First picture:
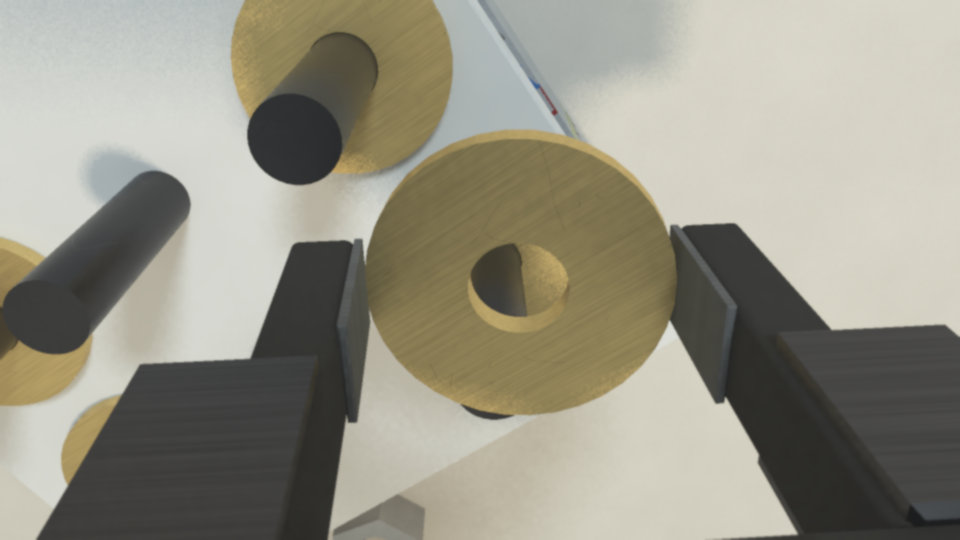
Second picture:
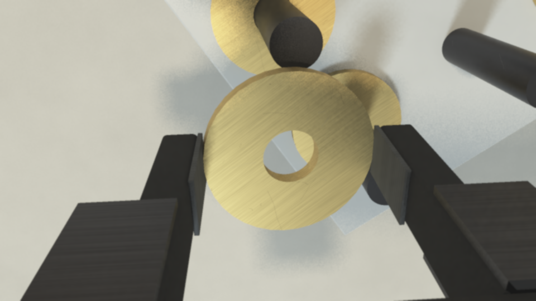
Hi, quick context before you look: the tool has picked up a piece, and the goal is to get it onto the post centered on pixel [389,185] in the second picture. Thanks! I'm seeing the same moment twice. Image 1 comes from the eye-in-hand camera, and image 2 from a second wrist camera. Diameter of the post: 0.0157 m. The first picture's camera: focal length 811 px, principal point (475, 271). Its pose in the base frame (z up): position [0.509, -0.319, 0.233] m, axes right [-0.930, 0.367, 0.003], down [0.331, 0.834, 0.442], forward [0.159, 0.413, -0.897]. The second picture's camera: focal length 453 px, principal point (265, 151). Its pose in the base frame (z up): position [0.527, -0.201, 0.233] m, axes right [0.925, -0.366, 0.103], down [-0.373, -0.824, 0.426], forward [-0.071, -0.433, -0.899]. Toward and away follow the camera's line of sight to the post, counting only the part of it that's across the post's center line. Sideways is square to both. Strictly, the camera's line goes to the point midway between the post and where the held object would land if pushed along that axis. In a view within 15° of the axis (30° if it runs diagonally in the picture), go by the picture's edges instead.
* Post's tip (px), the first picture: (294, 140)
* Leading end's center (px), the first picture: (519, 274)
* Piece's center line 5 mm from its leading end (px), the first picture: (518, 288)
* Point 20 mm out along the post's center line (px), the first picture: (267, 182)
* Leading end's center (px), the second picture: (287, 149)
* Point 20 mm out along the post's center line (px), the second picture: (412, 218)
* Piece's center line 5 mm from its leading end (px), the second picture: (291, 156)
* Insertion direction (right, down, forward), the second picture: [-0.10, -0.43, 0.90]
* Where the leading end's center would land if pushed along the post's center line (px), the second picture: (282, 136)
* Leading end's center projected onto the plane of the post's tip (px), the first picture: (516, 250)
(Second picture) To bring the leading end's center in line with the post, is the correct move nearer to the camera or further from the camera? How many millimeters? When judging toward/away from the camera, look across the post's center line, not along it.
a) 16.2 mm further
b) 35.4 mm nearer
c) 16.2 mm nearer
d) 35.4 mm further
d
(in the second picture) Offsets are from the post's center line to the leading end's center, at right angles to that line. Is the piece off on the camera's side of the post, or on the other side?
the camera's side
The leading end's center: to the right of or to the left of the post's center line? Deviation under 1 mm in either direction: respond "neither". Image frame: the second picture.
Left
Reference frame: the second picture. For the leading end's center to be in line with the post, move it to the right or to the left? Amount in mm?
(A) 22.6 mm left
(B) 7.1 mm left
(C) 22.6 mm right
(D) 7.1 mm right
C
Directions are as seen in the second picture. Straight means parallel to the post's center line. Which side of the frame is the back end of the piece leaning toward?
Right
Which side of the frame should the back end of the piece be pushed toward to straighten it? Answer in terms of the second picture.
Left
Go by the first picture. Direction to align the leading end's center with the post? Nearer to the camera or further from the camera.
Nearer
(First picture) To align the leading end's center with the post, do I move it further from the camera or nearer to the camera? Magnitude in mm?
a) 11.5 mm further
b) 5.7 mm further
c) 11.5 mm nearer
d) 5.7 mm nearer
c
